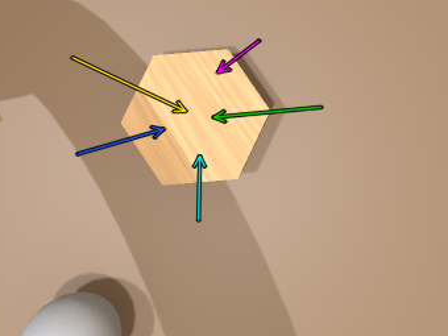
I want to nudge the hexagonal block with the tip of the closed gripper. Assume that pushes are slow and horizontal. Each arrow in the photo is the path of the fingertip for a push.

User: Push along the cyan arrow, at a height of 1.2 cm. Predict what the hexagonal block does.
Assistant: It slides along with almost no turn.
